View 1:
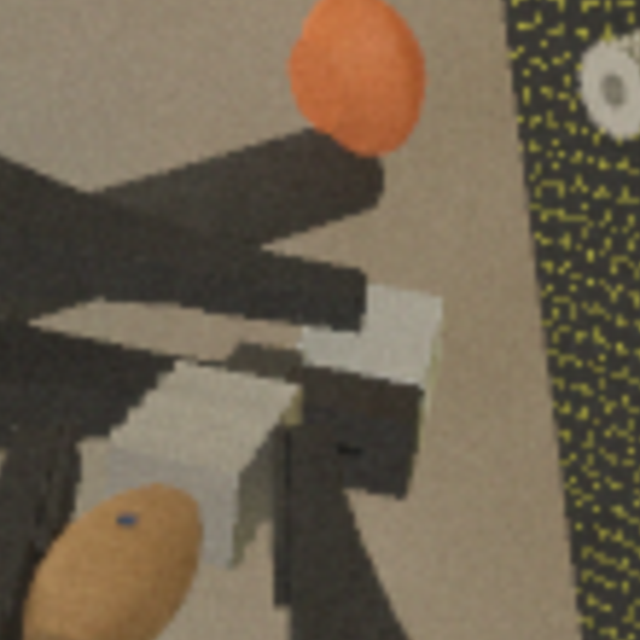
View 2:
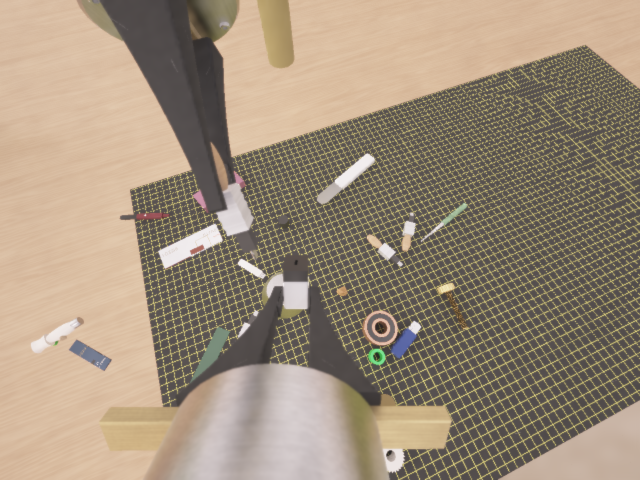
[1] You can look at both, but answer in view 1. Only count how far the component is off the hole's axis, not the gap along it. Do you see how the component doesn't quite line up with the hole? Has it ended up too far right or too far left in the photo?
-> It's ended up too far left.

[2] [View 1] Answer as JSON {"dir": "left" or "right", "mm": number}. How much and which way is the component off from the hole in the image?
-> {"dir": "left", "mm": 12}

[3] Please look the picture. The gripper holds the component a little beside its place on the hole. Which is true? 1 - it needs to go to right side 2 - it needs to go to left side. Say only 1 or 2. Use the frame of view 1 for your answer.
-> 1

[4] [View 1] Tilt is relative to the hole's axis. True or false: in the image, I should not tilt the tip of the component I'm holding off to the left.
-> False

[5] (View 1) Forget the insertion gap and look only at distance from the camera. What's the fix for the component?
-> Move it away from the camera.

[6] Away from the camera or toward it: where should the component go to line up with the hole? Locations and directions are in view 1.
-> Away from it

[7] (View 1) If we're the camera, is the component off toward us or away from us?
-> toward us

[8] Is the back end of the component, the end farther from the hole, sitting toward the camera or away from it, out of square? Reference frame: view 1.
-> Toward the camera

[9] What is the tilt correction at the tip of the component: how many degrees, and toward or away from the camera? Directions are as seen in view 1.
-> 16° toward the camera

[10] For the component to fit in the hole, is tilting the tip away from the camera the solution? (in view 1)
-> No
